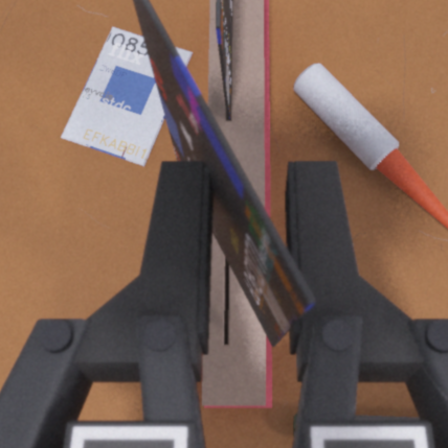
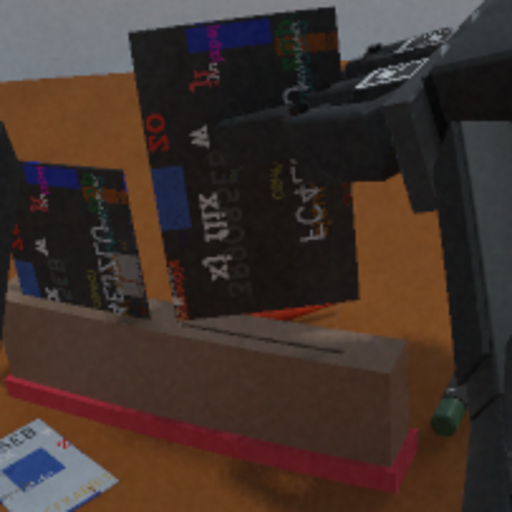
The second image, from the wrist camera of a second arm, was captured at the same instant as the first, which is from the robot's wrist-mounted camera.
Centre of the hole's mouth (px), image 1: (227, 246)
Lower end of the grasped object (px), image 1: (225, 254)
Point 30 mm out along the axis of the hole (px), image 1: (220, 221)
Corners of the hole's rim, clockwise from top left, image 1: (225, 159), (230, 159), (228, 340), (223, 340)
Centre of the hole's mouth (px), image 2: (258, 337)
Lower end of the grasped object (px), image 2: (268, 311)
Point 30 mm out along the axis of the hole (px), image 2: (247, 250)
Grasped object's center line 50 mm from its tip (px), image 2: (248, 149)
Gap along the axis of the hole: 10.3 mm
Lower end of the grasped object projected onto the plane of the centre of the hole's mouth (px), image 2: (271, 339)
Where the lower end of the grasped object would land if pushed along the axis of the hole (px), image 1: (227, 261)
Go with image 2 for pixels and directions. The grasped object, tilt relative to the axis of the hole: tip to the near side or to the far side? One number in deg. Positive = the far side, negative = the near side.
-2
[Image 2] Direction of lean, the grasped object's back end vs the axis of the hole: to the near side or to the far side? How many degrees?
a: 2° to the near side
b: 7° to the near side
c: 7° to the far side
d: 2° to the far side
d
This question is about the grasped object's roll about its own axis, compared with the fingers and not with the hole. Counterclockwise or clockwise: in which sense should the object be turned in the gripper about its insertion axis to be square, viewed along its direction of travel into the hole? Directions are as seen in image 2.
Clockwise
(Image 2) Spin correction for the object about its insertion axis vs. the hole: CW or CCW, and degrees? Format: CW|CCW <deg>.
CW 28
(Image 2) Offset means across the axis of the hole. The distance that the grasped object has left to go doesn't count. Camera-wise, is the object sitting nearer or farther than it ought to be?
nearer
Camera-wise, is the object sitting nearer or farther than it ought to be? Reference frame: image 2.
nearer
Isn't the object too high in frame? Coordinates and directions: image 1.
No
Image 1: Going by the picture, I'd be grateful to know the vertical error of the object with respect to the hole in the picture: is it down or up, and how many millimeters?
Down, 4.2 mm
